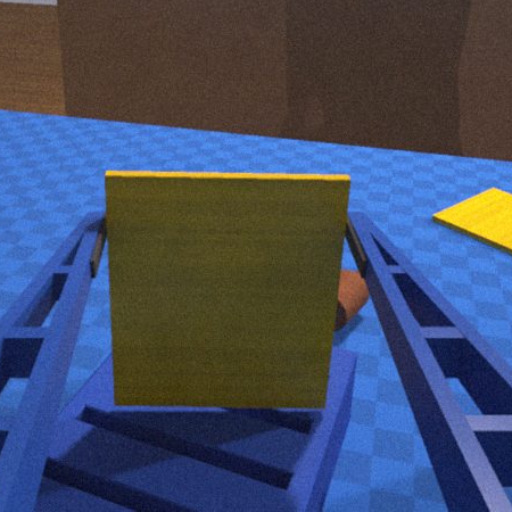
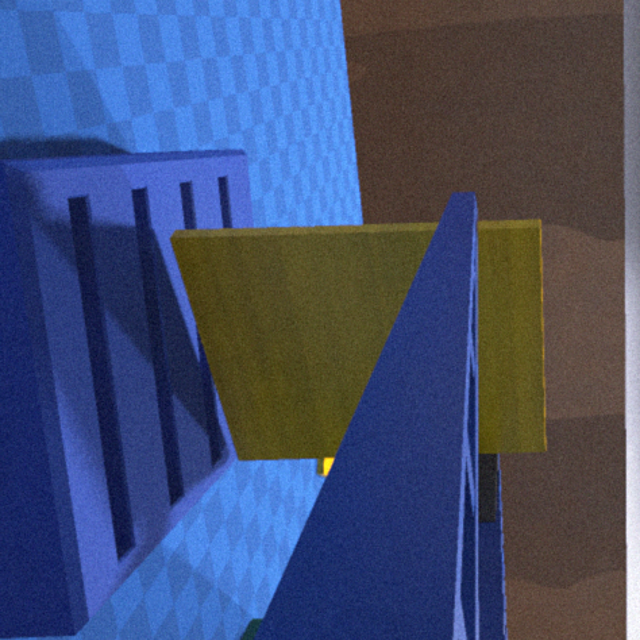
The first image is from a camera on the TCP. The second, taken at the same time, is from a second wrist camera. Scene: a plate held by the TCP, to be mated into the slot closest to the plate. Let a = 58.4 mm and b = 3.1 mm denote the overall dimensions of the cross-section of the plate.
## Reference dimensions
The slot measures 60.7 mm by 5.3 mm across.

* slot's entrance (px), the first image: [207, 396]
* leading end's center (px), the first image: [219, 404]
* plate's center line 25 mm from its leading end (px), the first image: [222, 329]
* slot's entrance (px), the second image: [202, 325]
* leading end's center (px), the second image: [209, 355]
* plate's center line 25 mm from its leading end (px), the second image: [329, 351]
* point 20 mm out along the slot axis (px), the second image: [296, 321]
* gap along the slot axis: 3 mm
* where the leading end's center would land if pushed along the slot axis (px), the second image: [196, 356]
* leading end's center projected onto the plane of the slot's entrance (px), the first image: [219, 411]
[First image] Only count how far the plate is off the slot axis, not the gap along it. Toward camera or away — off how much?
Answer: 6 mm toward the camera.
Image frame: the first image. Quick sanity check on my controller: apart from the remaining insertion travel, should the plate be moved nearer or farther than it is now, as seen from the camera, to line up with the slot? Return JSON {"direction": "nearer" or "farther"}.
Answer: {"direction": "farther"}
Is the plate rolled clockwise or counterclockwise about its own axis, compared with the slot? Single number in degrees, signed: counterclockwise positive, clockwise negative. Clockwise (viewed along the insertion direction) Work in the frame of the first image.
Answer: 23
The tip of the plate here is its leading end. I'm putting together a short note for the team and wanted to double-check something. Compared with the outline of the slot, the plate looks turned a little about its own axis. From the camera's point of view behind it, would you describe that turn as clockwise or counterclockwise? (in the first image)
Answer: Counterclockwise
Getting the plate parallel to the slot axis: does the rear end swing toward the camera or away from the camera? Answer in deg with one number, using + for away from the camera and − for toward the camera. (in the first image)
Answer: 0
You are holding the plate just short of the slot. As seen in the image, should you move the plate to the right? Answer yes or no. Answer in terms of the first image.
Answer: No
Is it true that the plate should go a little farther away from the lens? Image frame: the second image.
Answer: Yes
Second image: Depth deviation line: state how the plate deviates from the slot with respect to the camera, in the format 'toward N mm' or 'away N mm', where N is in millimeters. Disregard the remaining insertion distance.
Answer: toward 3 mm
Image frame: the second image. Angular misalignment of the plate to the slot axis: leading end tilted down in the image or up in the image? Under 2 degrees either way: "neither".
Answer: neither
